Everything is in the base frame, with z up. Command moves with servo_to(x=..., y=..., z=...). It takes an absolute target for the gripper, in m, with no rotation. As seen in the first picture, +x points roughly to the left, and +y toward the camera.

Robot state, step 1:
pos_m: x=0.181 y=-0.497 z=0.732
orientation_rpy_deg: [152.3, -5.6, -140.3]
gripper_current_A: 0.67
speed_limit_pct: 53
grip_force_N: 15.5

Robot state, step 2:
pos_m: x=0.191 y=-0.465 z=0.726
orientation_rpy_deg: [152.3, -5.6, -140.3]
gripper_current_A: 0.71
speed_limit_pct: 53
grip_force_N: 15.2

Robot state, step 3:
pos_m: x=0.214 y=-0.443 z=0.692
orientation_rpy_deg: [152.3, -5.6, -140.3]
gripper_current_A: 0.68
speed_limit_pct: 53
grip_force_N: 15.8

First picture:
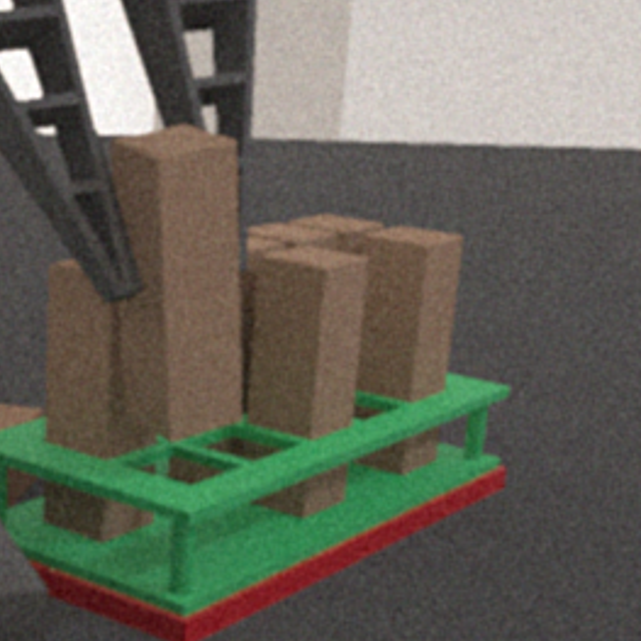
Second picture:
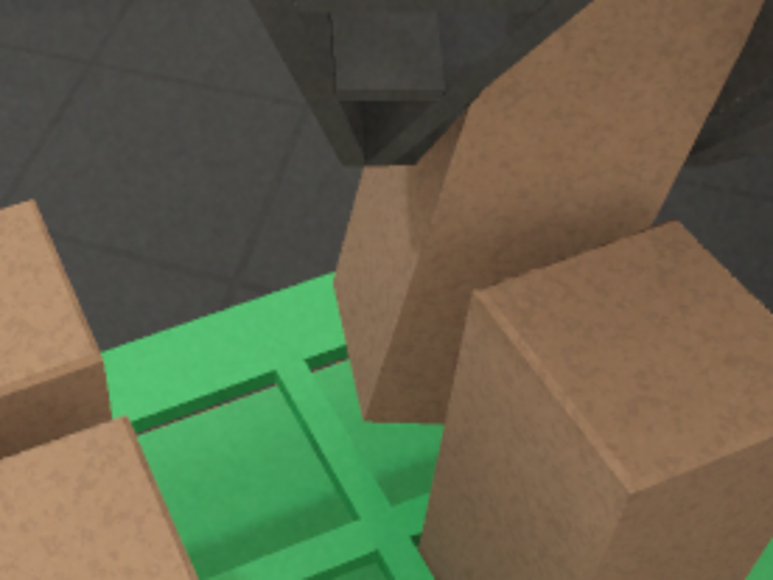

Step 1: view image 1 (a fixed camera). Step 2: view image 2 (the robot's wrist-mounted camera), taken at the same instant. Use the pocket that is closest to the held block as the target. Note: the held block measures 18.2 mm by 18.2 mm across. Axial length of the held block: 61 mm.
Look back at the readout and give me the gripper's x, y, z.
x=0.214 y=-0.443 z=0.692
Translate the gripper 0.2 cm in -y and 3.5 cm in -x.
servo_to(x=0.179, y=-0.445, z=0.692)
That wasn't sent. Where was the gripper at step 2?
x=0.191 y=-0.465 z=0.726
